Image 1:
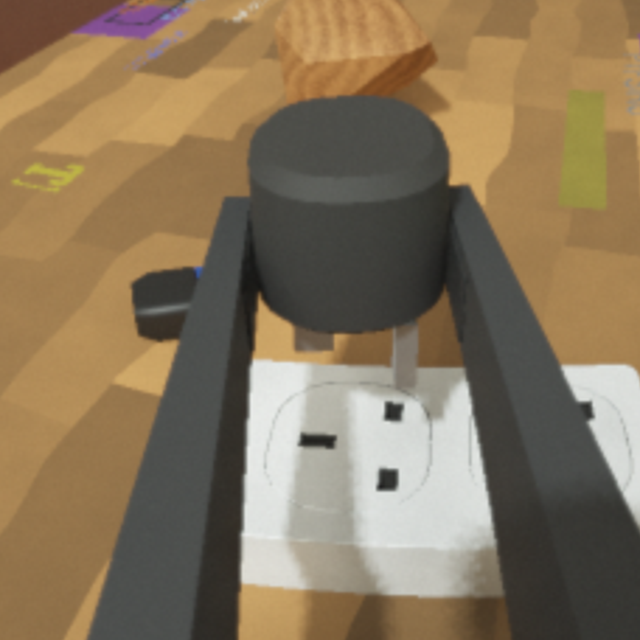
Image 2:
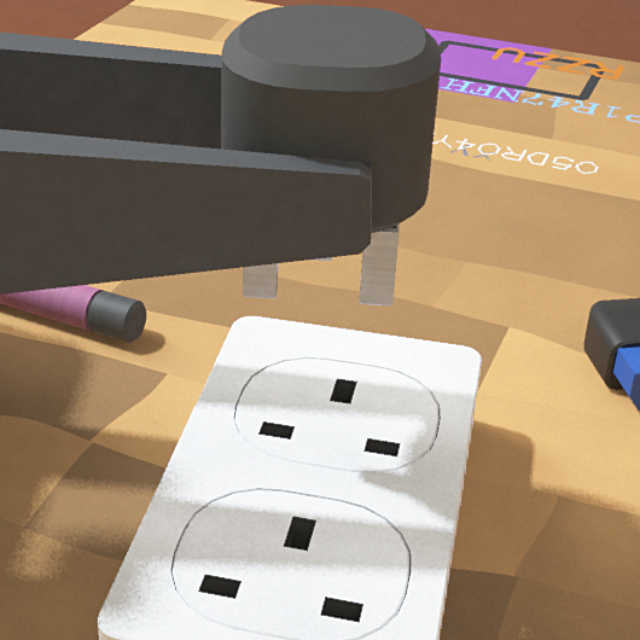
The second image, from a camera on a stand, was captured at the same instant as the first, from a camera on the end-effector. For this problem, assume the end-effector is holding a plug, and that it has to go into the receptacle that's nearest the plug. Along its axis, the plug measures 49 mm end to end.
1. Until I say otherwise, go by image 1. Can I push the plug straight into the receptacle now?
Not yet. Turn the plug 8° clockwise, as seen from its rear end. Move the plug 0.9 mm left and 4.9 mm farther from the camera. Then push it straight in.
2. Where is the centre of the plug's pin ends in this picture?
(351, 345)
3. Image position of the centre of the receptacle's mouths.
(349, 442)
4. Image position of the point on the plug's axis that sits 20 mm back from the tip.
(350, 266)
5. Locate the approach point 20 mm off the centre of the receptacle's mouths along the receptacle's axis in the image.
(348, 381)
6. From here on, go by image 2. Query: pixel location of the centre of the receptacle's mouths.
(337, 411)
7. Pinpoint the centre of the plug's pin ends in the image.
(320, 271)
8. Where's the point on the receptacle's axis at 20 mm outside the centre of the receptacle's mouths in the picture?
(342, 333)
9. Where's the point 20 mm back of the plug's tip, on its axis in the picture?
(324, 180)
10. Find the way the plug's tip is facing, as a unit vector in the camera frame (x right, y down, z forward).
[0.00, 0.83, 0.56]
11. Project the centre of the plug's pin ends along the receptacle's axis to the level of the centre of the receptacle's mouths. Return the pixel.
(313, 412)
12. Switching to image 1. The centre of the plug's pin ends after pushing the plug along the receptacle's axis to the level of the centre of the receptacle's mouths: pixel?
(354, 457)
